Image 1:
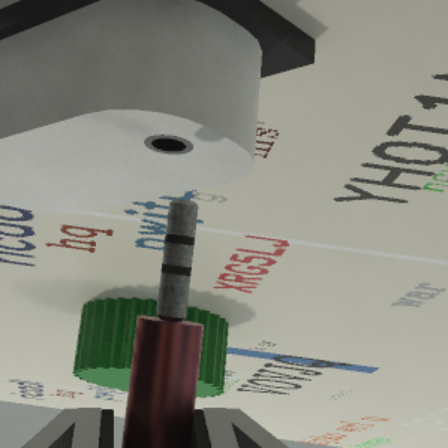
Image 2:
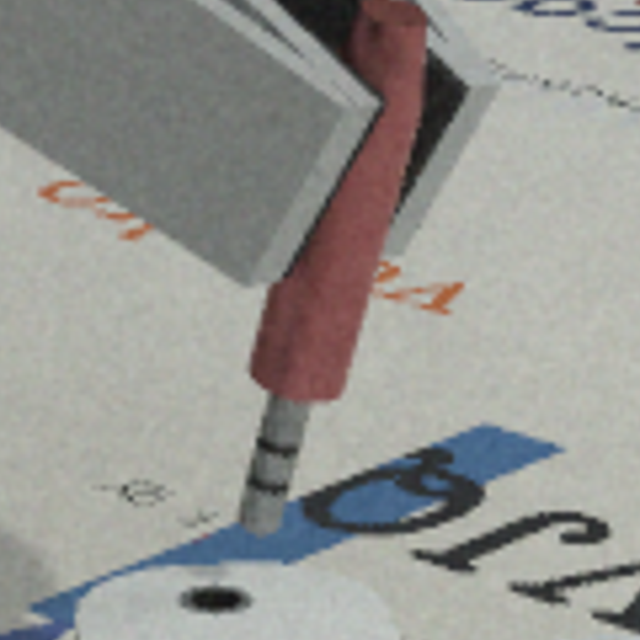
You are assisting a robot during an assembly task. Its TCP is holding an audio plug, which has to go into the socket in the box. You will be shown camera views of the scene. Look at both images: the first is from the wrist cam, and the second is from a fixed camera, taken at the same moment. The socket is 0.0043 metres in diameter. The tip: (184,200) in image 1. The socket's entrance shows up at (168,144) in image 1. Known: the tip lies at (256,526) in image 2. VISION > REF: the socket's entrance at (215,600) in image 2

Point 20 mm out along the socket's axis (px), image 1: (149,310)
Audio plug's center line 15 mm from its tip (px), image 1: (169,329)
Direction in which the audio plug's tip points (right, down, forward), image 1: [0.13, -0.97, 0.21]
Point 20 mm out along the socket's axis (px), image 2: (219,363)
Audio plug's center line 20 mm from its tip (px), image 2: (314,310)
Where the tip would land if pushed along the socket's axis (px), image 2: (255,596)
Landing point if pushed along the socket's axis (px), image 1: (189,153)
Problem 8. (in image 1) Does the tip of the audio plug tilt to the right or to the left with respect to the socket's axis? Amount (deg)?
1° right
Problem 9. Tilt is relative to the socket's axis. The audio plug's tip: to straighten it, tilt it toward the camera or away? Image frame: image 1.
Away, by 16°.
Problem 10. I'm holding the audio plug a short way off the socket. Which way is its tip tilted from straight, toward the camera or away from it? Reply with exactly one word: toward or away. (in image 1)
toward
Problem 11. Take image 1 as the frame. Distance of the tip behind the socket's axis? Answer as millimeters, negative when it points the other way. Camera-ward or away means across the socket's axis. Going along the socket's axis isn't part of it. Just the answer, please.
2.0
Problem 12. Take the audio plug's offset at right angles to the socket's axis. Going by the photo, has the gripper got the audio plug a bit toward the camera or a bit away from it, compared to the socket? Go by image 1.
A bit away from the camera, 2.0 mm.
